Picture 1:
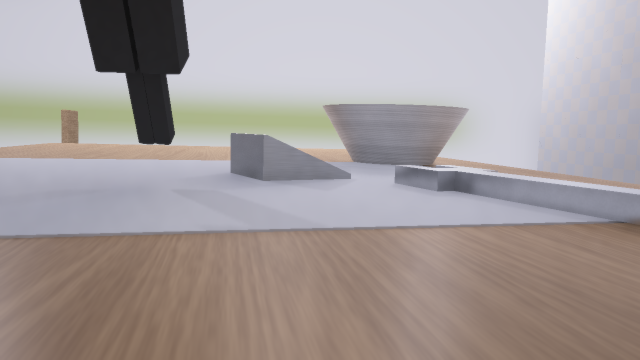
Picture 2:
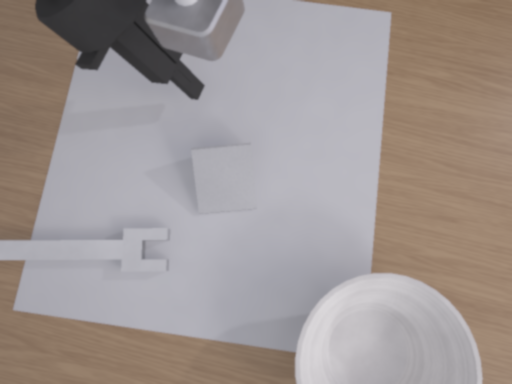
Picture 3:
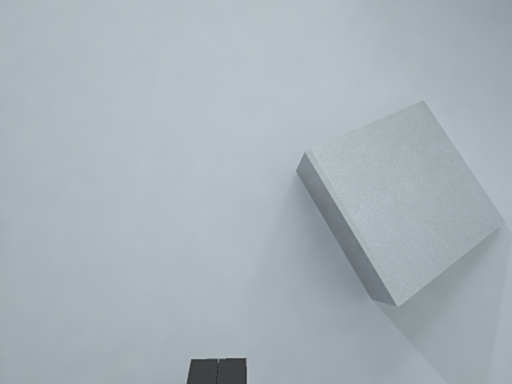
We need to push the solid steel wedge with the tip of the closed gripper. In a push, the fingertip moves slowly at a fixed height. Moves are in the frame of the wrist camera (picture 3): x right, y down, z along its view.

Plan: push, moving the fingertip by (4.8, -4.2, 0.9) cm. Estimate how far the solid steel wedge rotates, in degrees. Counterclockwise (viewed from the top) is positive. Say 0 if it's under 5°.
0

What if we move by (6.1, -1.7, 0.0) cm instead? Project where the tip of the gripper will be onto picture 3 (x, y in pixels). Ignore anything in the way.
(422, 311)

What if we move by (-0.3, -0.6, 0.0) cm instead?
(211, 347)
